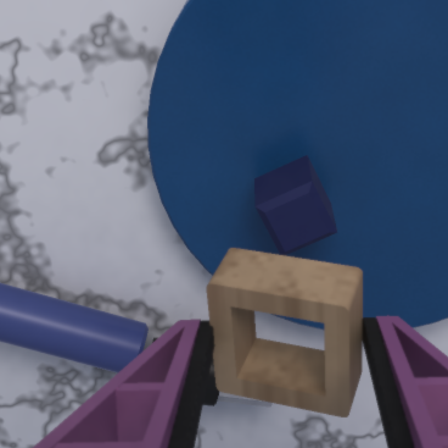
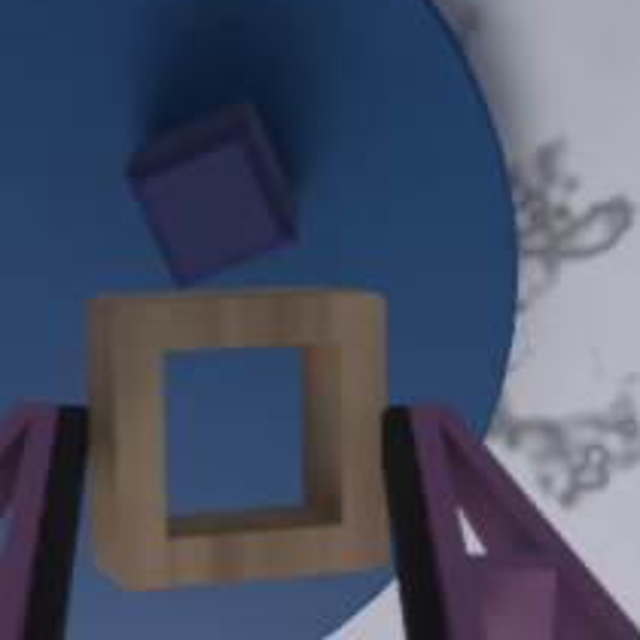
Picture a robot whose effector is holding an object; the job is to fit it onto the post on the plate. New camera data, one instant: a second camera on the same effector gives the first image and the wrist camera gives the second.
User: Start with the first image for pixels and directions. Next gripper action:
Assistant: Swing the object's tail end 20° to the right and 7° toward the viewer, pivoting on its leading end. Twist it 24° anticlockwise, as seen from its tail end. Move the object 2.0 mm to the right and 8.5 mm away from the viewer. Then slide it straight on.
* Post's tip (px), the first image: (297, 222)
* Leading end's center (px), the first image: (296, 311)
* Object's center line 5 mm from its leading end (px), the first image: (287, 331)
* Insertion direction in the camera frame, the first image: [-0.05, -0.32, 0.95]
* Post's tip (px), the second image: (210, 208)
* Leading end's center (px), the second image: (217, 423)
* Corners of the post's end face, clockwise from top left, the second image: (142, 182), (237, 141), (279, 235), (184, 275)
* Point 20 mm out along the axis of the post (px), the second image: (201, 248)
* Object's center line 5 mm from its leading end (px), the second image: (236, 431)
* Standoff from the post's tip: 50.0 mm
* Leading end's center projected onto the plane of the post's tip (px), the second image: (236, 285)
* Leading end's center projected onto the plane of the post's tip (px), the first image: (284, 189)
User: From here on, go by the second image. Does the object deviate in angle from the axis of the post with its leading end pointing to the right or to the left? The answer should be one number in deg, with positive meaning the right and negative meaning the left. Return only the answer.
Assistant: -20
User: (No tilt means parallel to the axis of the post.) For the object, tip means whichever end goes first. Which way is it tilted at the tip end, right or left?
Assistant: left
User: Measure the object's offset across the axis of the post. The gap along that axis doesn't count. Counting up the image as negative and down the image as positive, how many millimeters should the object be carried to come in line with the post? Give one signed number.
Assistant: -8.3 mm
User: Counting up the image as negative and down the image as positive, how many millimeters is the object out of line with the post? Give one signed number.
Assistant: +8.3 mm
